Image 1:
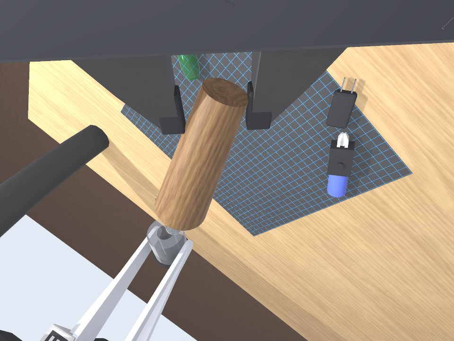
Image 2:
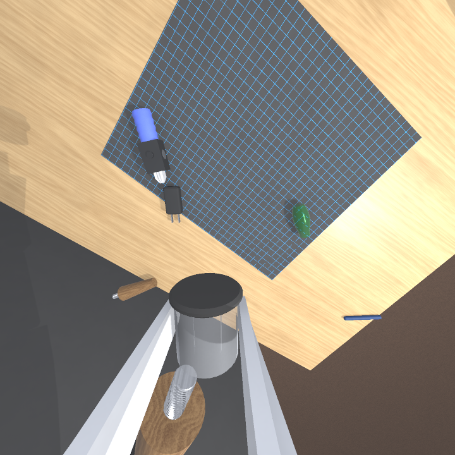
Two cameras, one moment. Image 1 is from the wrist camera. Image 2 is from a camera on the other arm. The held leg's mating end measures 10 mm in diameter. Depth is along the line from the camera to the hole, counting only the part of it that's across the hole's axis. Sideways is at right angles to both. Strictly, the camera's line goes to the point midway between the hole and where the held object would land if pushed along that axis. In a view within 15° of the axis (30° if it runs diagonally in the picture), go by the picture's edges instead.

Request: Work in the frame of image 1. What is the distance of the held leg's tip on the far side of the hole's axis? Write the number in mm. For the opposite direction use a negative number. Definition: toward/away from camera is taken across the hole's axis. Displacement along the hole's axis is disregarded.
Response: -7.8

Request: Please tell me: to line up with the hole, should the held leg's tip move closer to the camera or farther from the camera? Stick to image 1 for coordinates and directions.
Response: Farther

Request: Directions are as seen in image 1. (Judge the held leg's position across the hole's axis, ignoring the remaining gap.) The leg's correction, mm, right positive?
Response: -5.5 mm

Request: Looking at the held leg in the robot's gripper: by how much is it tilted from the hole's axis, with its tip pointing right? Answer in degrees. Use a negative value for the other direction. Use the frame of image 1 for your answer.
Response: -19

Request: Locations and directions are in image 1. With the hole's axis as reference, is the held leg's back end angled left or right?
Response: Right
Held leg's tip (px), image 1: (173, 228)
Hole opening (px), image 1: (165, 232)
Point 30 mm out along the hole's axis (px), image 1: (155, 206)
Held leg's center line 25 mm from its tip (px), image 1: (182, 205)
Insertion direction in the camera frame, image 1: [0.02, 0.68, 0.73]
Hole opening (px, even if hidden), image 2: (208, 348)
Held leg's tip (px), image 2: (185, 376)
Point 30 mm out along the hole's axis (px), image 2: (209, 405)
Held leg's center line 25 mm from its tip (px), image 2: (173, 408)
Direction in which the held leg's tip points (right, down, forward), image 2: [0.31, -0.88, -0.36]
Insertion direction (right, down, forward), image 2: [0.00, -0.98, -0.21]
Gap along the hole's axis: 12.9 mm
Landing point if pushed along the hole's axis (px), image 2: (184, 350)
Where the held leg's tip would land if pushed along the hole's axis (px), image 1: (176, 238)
